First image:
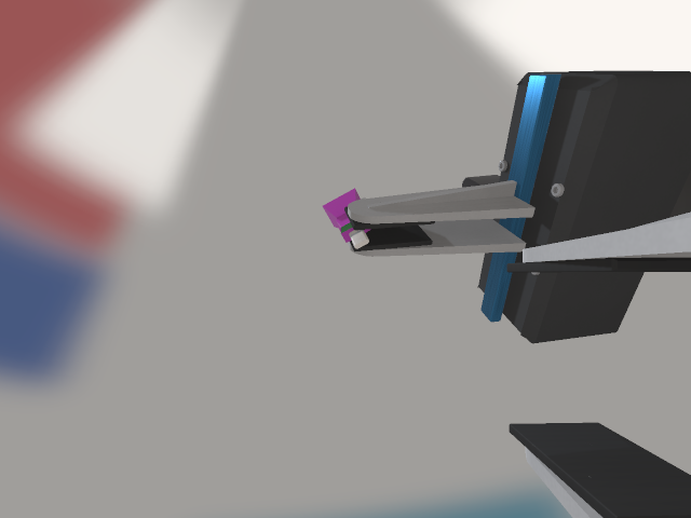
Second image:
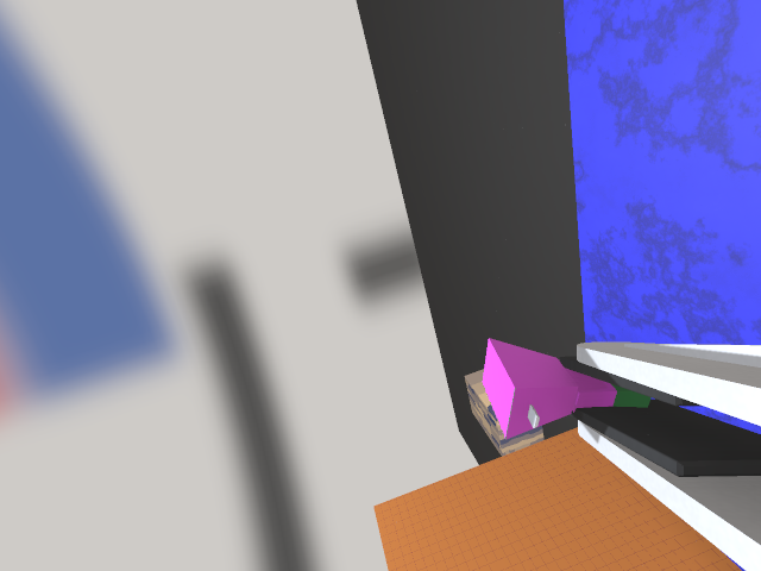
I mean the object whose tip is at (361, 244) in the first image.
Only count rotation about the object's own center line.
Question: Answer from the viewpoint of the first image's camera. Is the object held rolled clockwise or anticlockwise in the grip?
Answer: anticlockwise

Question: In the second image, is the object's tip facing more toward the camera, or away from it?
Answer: away

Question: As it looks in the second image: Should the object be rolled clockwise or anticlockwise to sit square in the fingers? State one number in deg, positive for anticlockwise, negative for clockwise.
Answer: 26
